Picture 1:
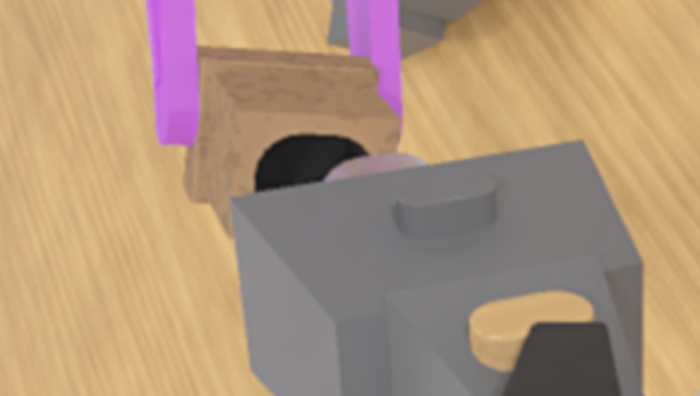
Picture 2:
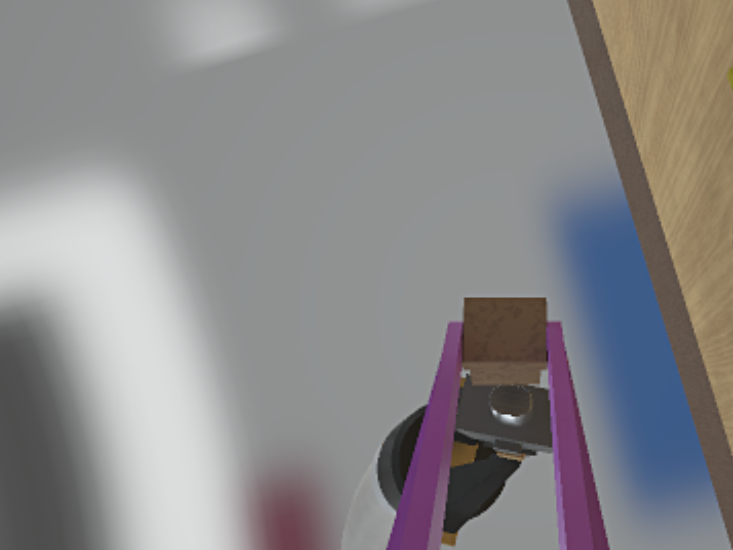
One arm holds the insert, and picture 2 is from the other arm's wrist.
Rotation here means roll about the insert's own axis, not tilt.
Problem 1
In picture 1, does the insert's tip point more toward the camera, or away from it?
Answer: away
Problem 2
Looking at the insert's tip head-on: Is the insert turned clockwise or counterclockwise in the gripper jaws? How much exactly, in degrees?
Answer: 0.0°
